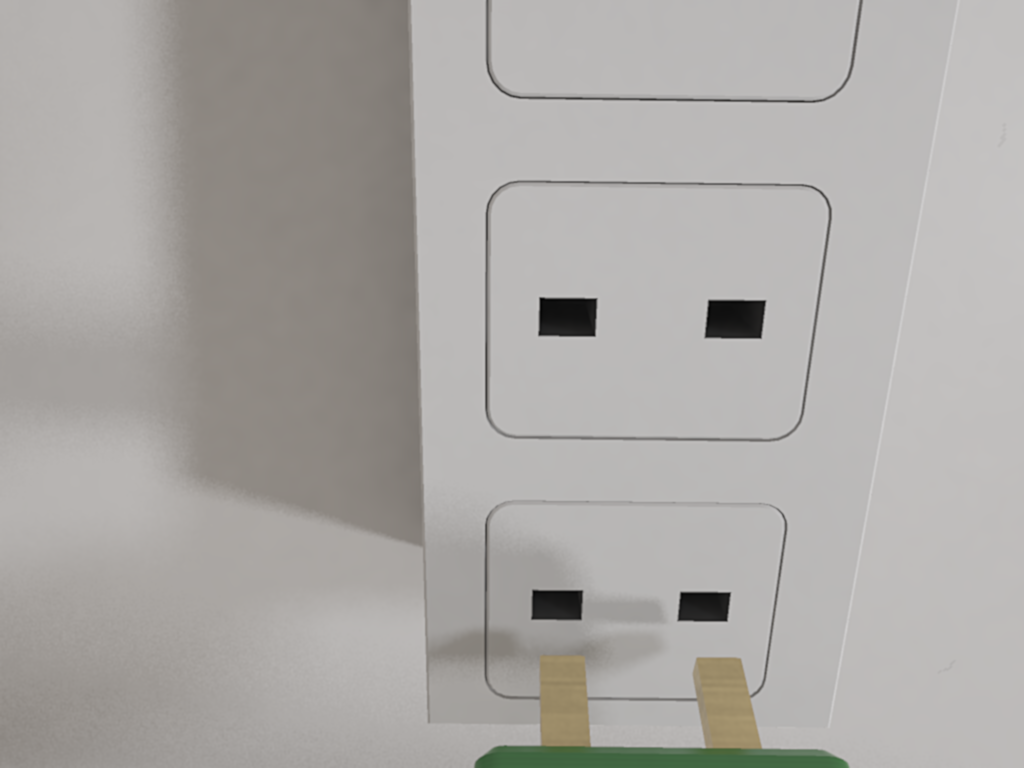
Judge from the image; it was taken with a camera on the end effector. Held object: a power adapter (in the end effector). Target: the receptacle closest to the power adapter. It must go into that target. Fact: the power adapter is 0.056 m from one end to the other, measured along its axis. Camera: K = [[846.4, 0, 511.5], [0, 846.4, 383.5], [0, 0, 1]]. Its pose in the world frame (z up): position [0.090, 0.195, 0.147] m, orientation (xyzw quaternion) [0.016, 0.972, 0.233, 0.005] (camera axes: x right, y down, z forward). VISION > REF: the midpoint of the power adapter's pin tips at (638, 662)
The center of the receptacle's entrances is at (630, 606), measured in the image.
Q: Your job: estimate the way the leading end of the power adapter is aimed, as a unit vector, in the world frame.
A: [-0.01, -0.20, -0.98]
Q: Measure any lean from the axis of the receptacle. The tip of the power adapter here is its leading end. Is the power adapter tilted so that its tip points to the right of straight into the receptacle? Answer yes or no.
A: yes
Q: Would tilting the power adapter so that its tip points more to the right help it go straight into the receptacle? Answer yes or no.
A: no
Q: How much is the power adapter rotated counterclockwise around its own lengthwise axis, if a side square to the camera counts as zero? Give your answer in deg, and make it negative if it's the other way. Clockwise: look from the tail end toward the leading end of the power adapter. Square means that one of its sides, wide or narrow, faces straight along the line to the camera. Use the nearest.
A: -10.1
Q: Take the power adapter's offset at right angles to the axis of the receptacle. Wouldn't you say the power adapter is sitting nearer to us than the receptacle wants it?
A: No
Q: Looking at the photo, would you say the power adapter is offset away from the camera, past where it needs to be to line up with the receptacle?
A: Yes
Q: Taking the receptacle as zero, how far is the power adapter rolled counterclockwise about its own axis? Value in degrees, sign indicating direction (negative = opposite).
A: 0.0
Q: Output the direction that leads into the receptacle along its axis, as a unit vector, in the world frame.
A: [0.01, 0.12, -0.99]
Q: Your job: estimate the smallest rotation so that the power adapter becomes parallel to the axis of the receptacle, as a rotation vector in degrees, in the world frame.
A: [18, -1, 0]
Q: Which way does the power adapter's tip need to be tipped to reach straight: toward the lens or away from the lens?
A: Away from the lens, by 17.5°.
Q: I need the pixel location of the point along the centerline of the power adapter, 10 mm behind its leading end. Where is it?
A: (646, 728)
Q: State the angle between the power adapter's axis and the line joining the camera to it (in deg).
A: 56.8°
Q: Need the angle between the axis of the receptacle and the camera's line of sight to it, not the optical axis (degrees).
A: 35.7°
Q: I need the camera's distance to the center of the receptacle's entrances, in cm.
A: 13.2 cm
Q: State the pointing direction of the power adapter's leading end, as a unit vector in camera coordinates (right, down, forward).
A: [0.01, -0.62, 0.78]
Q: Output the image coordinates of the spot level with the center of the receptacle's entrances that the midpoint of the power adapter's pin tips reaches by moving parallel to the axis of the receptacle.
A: (631, 628)
